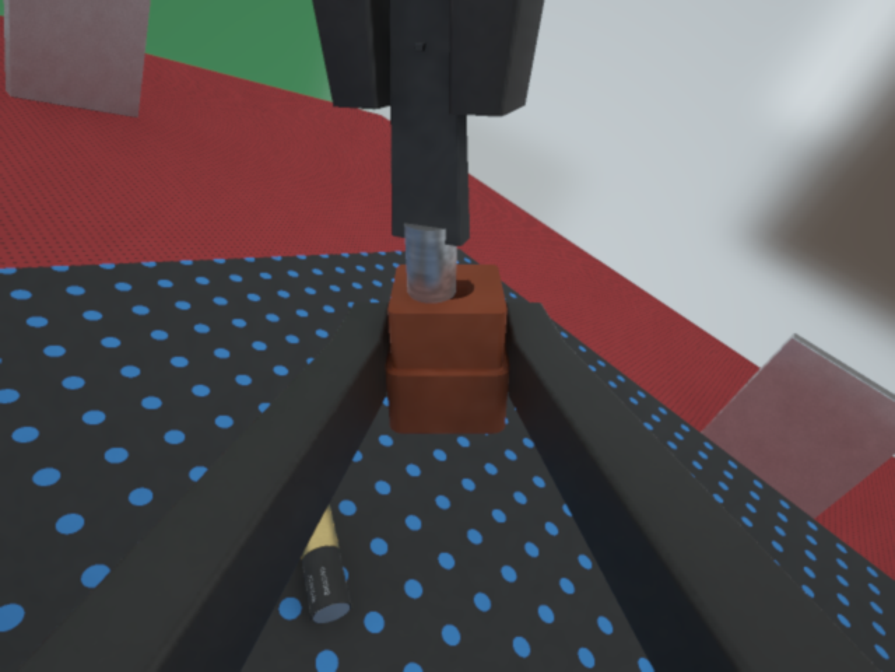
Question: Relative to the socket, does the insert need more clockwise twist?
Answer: No.

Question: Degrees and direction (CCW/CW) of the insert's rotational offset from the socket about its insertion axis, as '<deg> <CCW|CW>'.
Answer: 22 CW

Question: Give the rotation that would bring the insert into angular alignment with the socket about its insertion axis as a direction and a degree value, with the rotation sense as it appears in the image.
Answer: anticlockwise 22 deg

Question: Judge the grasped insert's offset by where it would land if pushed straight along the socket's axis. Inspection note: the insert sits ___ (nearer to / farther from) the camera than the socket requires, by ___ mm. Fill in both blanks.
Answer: Nearer to, 2.9 mm

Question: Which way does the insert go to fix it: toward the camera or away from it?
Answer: Away from the camera, 2.9 mm.

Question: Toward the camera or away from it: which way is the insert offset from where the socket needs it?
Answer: Toward

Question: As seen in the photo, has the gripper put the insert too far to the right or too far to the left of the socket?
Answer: It has put it too far to the left.

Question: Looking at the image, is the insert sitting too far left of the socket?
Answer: Yes

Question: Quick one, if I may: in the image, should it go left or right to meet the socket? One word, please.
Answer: right
